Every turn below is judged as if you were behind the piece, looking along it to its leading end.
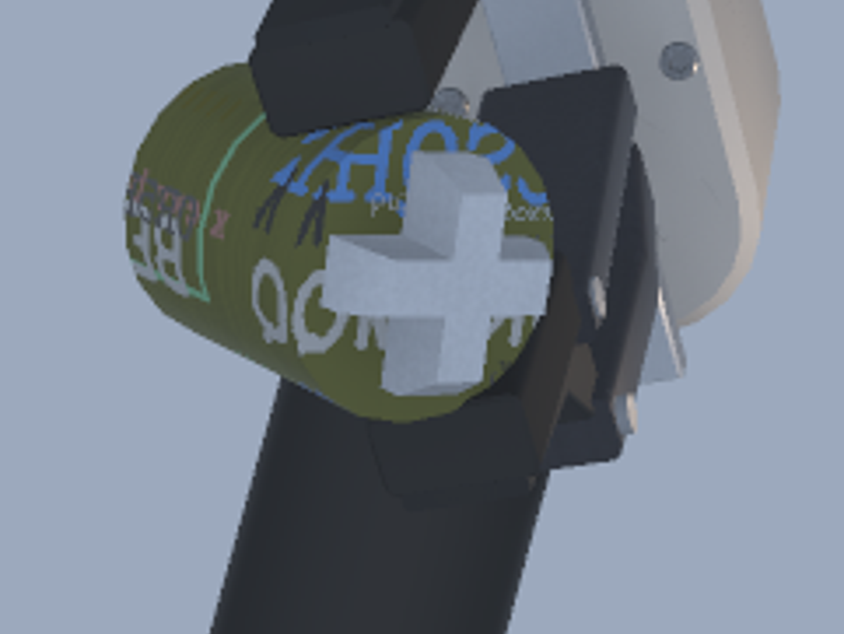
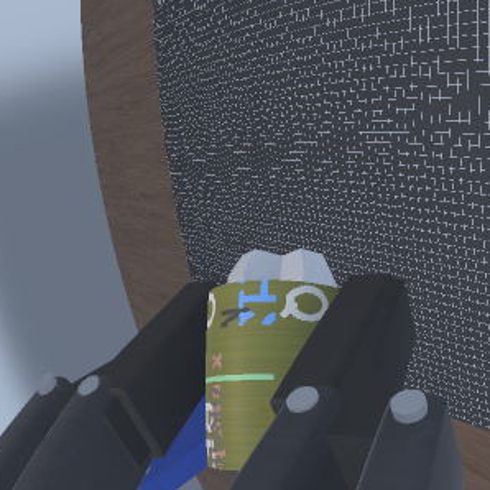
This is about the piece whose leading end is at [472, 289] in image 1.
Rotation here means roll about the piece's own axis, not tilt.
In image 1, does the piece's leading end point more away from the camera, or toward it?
toward

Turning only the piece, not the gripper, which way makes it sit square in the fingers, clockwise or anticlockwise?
clockwise

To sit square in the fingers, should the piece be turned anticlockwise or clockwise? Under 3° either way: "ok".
clockwise
